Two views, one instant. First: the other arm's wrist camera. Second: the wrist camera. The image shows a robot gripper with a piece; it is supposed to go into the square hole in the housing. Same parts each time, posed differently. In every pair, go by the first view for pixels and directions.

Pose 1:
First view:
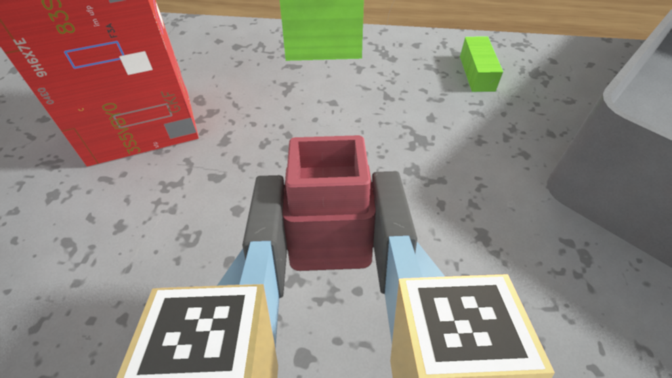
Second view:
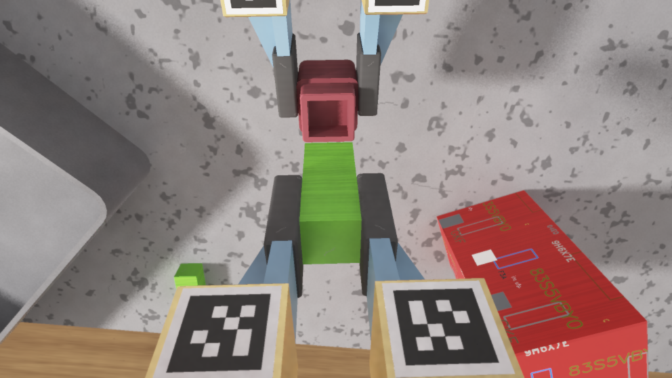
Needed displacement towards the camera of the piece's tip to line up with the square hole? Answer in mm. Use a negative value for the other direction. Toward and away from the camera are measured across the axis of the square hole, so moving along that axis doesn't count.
0.0
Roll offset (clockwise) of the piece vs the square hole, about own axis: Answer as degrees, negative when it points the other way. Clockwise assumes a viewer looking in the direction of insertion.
0
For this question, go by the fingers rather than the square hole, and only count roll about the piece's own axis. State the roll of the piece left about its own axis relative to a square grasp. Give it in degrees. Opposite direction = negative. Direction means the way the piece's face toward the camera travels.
0

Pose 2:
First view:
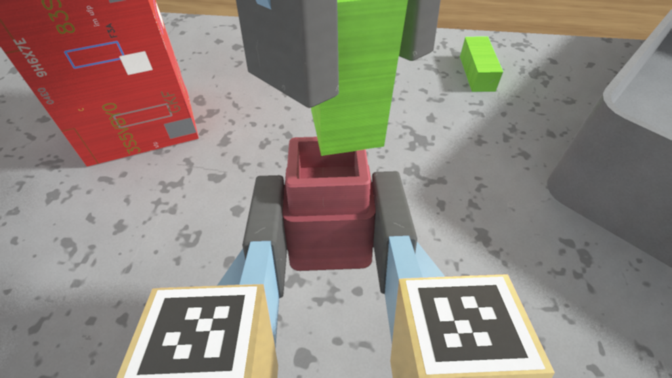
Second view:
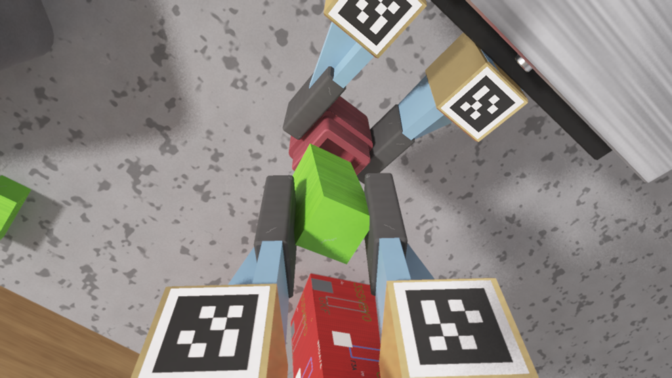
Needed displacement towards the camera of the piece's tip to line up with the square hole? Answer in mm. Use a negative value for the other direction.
0.1
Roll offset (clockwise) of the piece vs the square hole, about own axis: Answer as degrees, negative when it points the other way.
-9
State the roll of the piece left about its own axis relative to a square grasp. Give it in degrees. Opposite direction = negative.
30

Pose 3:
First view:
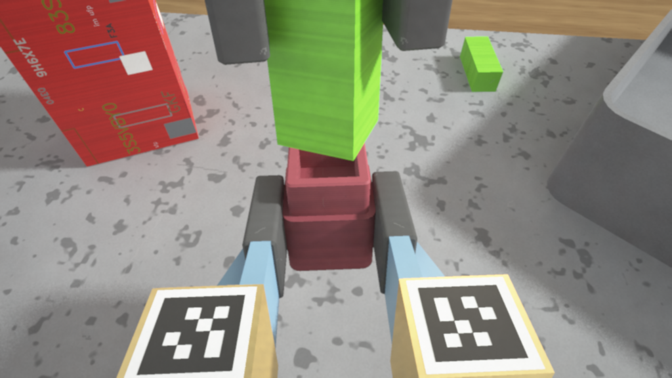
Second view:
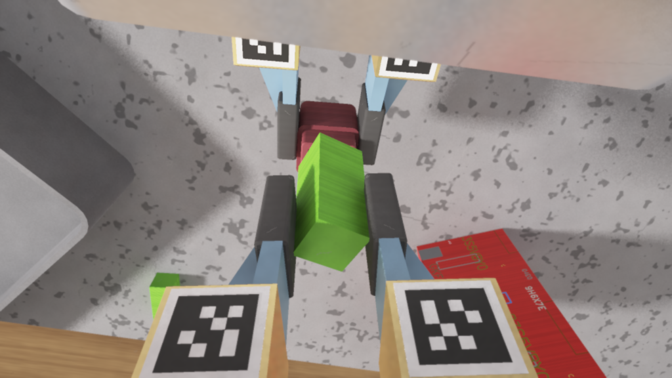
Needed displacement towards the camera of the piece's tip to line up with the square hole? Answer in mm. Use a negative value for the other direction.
-14.4
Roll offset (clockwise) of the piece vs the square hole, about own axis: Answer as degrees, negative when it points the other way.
23
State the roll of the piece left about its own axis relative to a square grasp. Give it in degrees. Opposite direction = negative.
29
